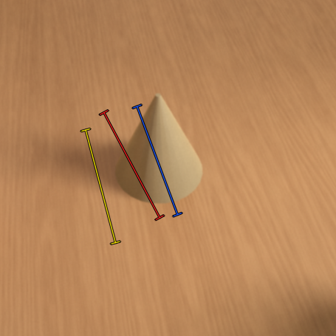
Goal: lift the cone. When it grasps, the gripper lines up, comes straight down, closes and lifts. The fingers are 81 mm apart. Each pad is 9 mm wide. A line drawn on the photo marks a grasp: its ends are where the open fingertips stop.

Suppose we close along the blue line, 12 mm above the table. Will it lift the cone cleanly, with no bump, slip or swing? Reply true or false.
true
